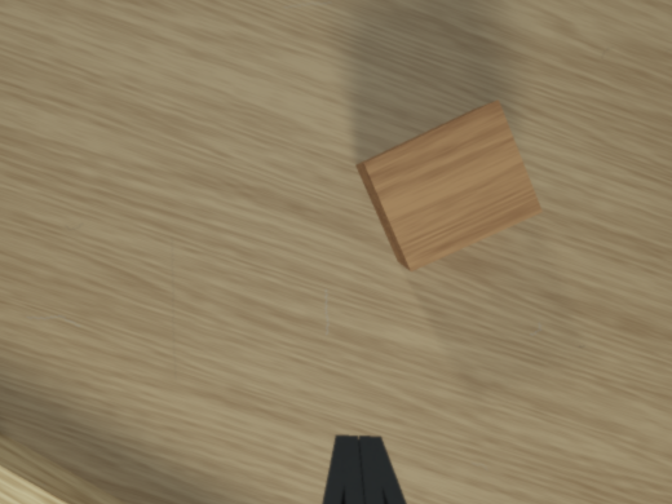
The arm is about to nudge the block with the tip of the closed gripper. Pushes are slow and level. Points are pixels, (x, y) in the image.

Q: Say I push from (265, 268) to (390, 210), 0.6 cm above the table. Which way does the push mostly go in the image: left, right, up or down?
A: right

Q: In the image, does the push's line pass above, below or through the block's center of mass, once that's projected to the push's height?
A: Through it

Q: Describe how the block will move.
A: It slides along with almost no turn.
